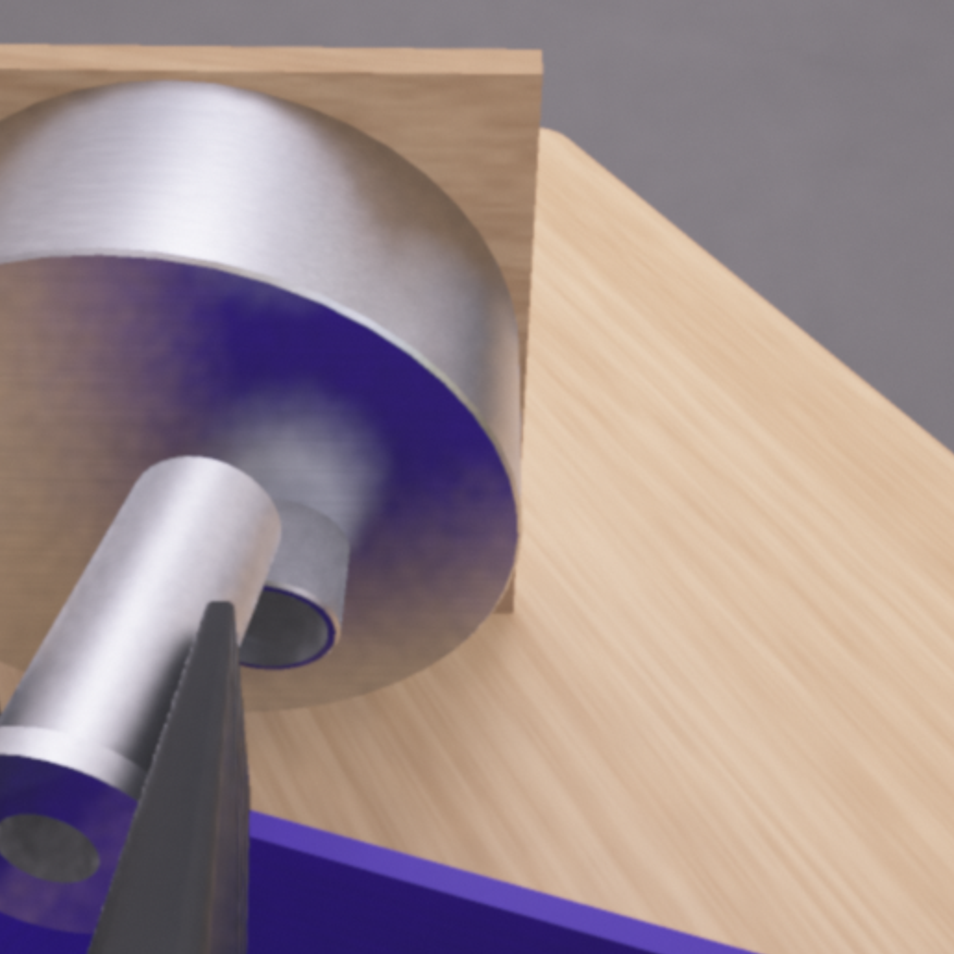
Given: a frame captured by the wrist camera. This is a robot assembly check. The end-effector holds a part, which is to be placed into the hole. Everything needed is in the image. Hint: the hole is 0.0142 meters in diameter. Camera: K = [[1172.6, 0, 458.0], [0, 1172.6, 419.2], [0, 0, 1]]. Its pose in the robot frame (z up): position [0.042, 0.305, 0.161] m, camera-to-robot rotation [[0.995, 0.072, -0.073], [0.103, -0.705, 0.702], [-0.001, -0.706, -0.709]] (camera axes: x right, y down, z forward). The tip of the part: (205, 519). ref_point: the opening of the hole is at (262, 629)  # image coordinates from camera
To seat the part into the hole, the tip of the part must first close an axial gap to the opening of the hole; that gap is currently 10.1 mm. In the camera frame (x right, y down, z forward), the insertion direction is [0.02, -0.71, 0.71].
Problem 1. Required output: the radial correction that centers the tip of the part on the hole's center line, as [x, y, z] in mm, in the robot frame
[-0.3, 0.0, -30.5]
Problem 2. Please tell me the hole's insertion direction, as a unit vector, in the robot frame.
[-0.08, 1.00, 0.00]
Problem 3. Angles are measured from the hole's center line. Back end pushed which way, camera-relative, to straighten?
Away from the camera.
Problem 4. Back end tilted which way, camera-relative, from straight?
Toward the camera.
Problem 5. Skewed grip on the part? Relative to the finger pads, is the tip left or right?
Right
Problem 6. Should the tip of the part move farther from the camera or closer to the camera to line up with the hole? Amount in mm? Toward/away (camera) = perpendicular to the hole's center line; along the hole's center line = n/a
Farther, 29.7 mm
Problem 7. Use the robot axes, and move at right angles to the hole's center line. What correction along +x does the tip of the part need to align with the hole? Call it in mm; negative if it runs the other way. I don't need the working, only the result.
-0.3
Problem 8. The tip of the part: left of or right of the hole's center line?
Left
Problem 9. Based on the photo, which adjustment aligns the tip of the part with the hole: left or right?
Right
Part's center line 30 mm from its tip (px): (61, 817)
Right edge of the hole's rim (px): (326, 639)
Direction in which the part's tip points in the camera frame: [0.12, -0.56, 0.82]
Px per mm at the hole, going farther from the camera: 5.3
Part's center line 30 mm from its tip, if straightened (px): (126, 869)
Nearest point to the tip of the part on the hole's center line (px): (248, 711)
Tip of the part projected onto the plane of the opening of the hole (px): (225, 433)
